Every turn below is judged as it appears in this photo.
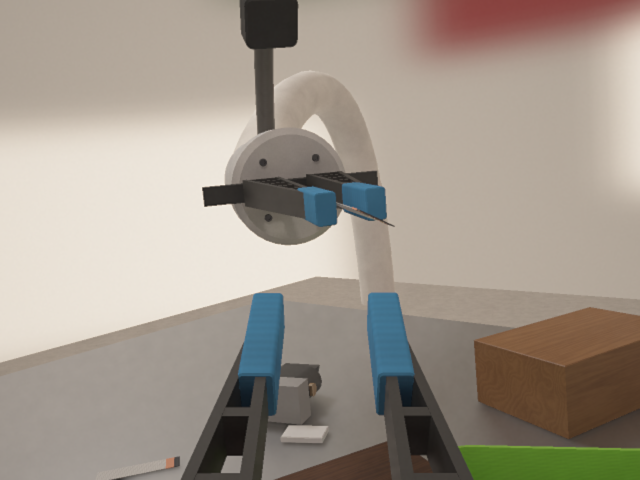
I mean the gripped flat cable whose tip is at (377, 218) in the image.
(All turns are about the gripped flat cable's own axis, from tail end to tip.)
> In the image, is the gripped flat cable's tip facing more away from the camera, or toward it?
toward

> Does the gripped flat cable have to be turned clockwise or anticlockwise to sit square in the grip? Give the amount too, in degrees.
anticlockwise, 30°
